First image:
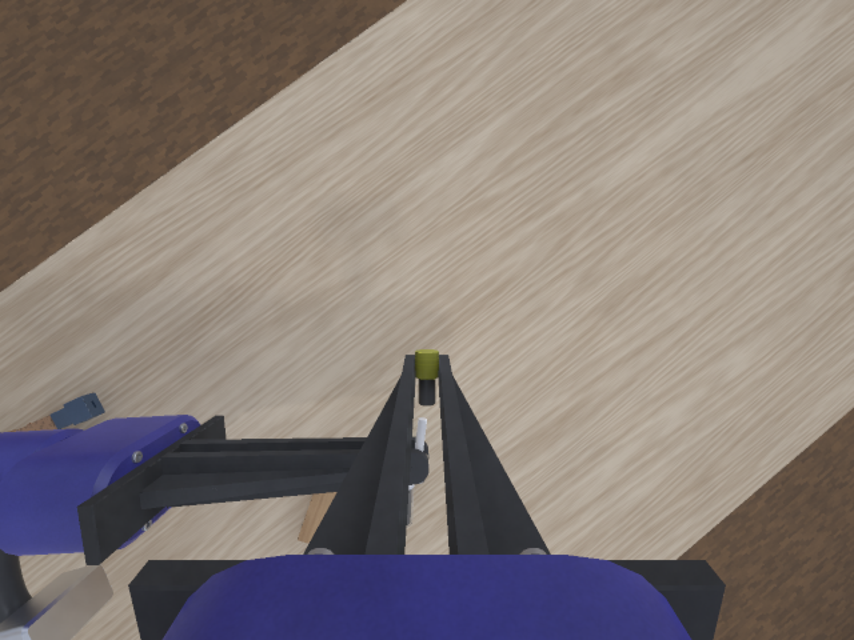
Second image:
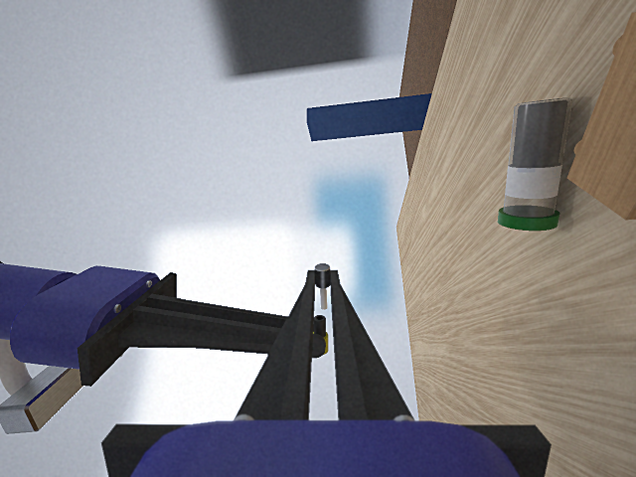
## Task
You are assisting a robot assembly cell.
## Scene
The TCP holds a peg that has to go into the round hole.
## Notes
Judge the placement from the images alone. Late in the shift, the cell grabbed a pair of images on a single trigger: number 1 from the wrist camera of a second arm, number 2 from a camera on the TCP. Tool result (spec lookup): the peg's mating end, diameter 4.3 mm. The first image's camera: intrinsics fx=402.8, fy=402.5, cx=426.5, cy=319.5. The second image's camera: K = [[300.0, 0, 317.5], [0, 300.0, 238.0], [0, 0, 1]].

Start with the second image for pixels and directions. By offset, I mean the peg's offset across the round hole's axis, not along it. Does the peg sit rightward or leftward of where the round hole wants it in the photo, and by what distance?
Rightward, 3.0 mm

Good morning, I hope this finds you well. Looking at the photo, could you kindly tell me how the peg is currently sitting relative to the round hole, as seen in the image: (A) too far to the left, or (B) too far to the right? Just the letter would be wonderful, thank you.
B

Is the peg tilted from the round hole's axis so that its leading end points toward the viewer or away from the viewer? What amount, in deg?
7 deg away

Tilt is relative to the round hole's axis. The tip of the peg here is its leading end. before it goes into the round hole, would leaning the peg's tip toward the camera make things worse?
no

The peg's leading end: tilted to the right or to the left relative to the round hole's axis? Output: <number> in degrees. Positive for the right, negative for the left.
1

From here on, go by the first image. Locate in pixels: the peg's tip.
(422, 418)

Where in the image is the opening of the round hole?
(426, 403)

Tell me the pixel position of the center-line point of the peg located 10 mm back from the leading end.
(420, 438)

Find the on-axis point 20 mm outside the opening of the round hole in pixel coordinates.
(426, 444)

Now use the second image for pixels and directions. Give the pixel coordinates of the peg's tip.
(324, 308)

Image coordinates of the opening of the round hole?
(319, 317)

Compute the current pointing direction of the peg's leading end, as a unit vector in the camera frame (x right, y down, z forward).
[0.05, 0.92, 0.40]

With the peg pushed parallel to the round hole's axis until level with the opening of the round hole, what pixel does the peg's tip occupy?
(324, 319)

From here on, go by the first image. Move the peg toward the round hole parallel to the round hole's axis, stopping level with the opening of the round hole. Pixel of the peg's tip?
(422, 401)

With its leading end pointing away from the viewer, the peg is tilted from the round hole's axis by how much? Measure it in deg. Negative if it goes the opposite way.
1

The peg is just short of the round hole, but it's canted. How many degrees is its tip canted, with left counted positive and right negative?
-7°
